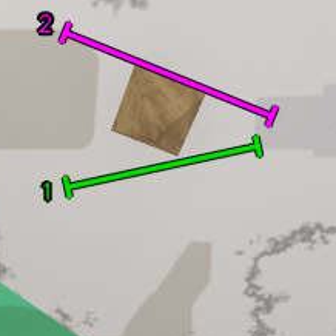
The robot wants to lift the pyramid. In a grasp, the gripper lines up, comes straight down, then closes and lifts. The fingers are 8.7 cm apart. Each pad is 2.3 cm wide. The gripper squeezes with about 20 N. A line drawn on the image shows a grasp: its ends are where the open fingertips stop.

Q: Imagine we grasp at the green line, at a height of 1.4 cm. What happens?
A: It slips out of the fingers as they lift.
